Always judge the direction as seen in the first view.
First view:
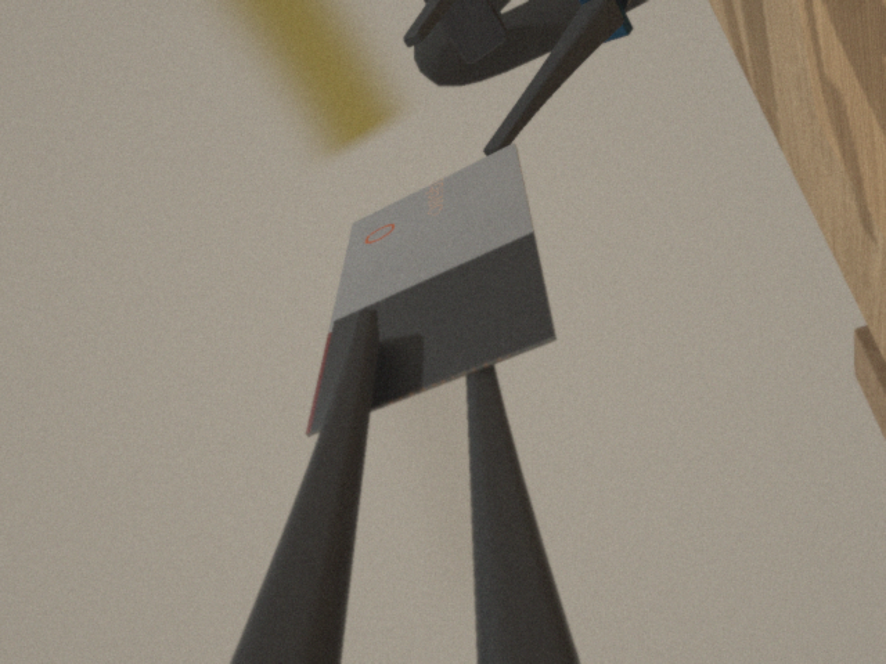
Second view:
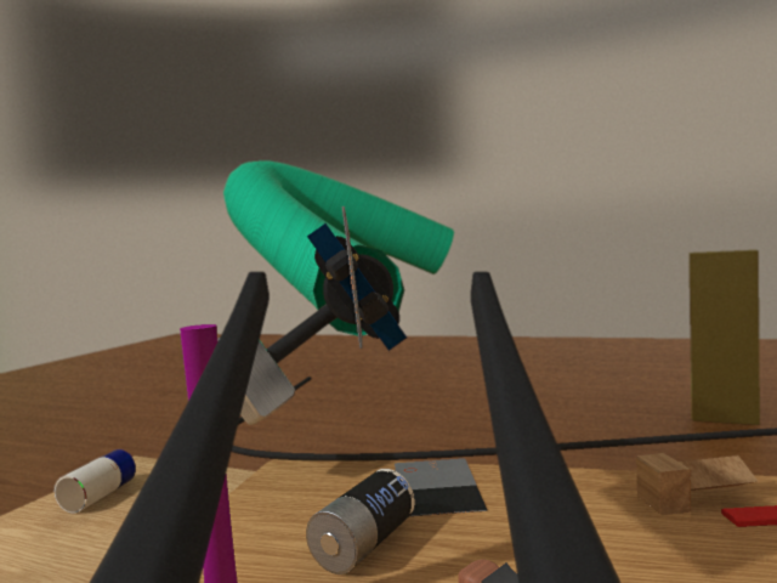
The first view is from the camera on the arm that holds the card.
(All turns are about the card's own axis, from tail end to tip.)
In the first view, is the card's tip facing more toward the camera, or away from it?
Away

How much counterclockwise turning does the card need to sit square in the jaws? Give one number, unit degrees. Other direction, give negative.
-28

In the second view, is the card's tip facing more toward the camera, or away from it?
Toward
